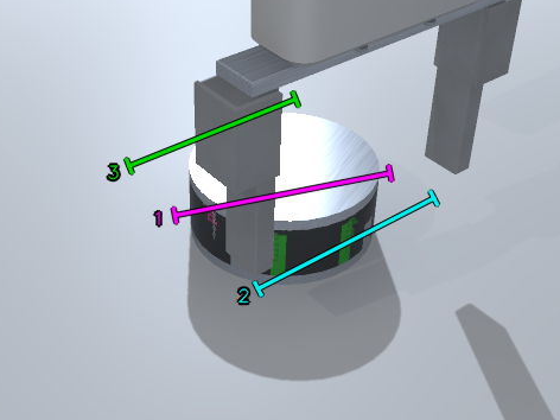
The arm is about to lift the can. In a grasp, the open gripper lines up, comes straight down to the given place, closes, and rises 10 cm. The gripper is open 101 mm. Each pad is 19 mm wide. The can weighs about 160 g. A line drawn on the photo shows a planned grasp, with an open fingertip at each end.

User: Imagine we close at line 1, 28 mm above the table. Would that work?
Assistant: Yes.
